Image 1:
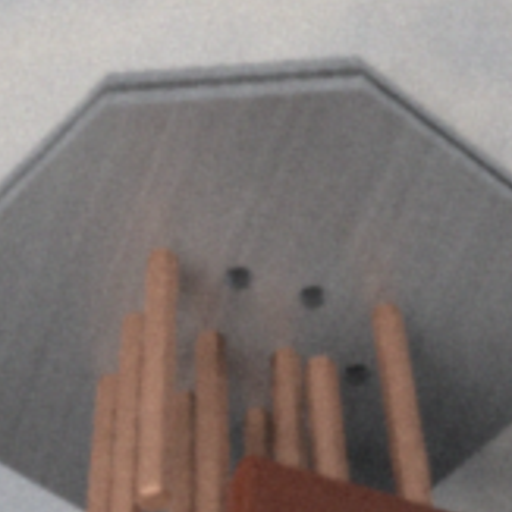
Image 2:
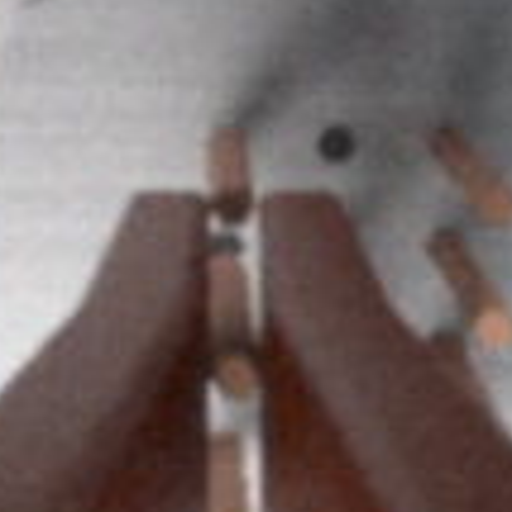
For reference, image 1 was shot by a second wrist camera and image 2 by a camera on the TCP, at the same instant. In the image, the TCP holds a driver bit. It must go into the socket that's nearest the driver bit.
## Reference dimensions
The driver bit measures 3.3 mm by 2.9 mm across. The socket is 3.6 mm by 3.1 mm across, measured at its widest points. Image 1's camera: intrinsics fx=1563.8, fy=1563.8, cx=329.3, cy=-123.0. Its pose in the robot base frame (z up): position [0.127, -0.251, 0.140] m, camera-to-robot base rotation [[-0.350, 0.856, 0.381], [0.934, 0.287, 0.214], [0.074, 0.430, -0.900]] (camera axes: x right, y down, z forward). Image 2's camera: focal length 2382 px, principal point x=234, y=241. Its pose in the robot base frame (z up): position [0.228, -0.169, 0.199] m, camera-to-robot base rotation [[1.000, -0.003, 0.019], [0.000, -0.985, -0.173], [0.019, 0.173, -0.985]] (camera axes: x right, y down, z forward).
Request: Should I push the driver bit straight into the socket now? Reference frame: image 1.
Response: Yes. It's lined up and straight, so guide it straight in.
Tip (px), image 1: x=319, y=366
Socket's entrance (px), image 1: x=313, y=297
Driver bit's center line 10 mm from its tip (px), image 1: x=326, y=439
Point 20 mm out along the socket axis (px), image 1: x=326, y=435
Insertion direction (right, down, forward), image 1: [-0.07, -0.43, 0.90]
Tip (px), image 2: x=226, y=271
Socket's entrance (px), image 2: x=225, y=247
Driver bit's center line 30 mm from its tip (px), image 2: x=233, y=356
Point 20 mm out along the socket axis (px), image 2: x=229, y=294
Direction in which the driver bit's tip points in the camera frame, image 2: [-0.02, -0.17, 0.98]
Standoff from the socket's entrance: 11 mm
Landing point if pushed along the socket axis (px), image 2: x=224, y=248
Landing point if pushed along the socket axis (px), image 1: x=313, y=296
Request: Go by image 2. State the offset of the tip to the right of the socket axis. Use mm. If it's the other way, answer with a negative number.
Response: 0
